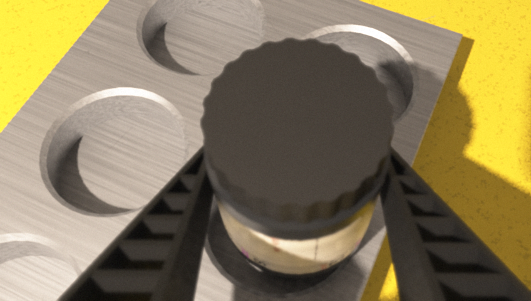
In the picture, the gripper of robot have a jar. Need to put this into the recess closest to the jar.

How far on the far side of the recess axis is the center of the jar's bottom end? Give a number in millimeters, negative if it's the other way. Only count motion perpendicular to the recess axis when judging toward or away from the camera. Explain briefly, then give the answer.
Bottom at (296, 207), recess at (279, 218)
Gap along the axis ≈ 3.5 mm
Pushed straight in, it lands at (295, 211)
Its miss has a component of 8.2 px farther from the camera
Scale that way ≈ 2.64 px/mm
Offset = 8.2 / 2.64 = 3.1 mm
Final answer: 3.1
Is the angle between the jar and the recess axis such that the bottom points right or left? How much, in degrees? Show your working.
Bottom at (296, 207)
50 mm back along its center line: (296, 139)
If it were straight, that would be at (301, 130)
The difference has a component of 4.6 px left
At about 3.71 px/mm, that's 4.6 / 3.71 = 1.2 mm
Its top leans asin(1.2 / 50) = 1° that way, so its bottom points right
Final answer: 1° right
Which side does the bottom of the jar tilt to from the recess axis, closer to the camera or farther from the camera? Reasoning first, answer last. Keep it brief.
Bottom at (296, 207)
50 mm back along its center line: (296, 139)
If it were straight, that would be at (301, 130)
The difference has a component of 8.8 px closer to the camera
At about 3.17 px/mm, that's 8.8 / 3.17 = 2.8 mm
Its top leans asin(2.8 / 50) = 3° that way, so its bottom points farther from the camera
Final answer: farther
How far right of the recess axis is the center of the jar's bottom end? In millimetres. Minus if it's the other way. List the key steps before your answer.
Bottom at (296, 207), recess at (279, 218)
Gap along the axis ≈ 3.5 mm
Pushed straight in, it lands at (295, 211)
Its miss has a component of 15.4 px right
Scale that way ≈ 2.85 px/mm
Offset = 15.4 / 2.85 = 5.4 mm
Final answer: 5.4
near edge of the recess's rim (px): (276, 292)
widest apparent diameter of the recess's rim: 148 px
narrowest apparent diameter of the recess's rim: 137 px
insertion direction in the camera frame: [0.00, 0.50, 0.87]
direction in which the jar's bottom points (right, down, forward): [0.03, 0.45, 0.89]
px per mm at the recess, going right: 2.9
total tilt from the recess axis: 4°
